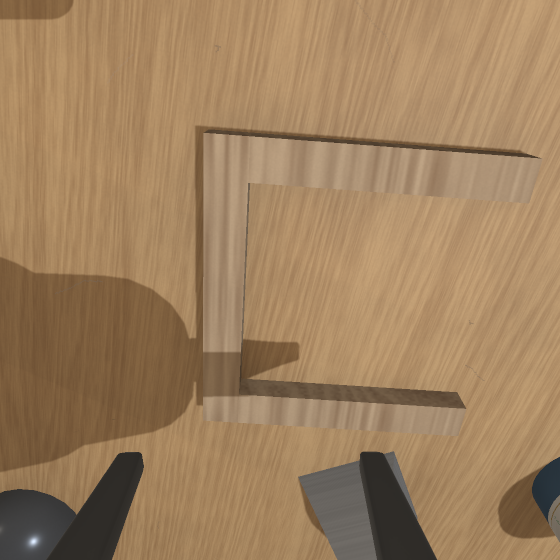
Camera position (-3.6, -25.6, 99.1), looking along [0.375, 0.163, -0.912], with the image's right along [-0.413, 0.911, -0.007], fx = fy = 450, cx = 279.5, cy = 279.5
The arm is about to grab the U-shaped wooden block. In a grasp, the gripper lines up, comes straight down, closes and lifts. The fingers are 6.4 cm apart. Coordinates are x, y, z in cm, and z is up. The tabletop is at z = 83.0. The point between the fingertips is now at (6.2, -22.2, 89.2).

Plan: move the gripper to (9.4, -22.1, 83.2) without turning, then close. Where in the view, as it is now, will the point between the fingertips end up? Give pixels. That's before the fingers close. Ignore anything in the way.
(233, 405)

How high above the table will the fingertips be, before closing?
0.2 cm

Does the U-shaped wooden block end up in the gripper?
No

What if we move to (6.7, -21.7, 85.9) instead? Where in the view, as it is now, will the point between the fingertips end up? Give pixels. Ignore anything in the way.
(262, 404)

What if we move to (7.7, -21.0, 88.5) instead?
(266, 488)
